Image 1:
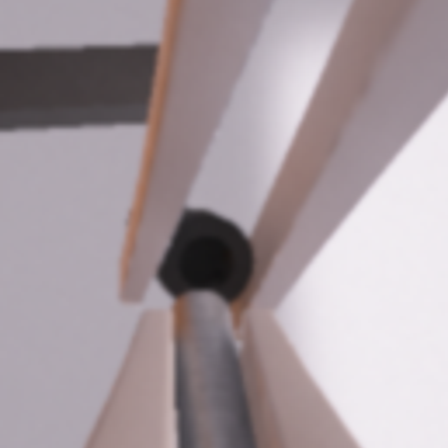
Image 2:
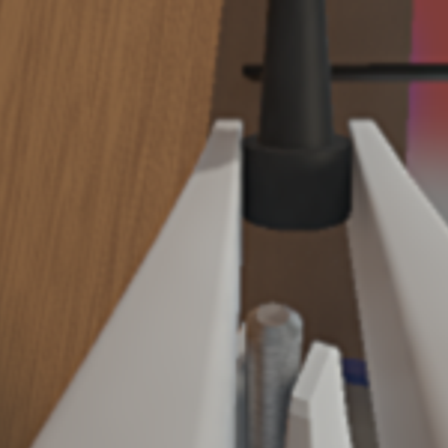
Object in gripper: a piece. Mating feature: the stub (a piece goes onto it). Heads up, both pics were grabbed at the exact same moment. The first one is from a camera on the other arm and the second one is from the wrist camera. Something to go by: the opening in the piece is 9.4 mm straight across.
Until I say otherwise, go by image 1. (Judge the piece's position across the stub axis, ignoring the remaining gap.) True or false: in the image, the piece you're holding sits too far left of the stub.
False

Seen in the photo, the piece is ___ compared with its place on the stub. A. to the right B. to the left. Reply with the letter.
A

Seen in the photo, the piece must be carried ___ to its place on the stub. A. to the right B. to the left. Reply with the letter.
B

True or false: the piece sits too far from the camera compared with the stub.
True

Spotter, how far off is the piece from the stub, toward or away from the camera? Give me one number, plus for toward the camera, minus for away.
-2.0 mm

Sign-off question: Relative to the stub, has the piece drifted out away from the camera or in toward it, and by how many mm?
Out away from the camera, 2.0 mm

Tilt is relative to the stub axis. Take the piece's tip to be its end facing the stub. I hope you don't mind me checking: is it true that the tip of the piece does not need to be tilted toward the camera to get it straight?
Yes

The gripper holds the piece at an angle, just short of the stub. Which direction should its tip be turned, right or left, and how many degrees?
Left, 9.6 degrees
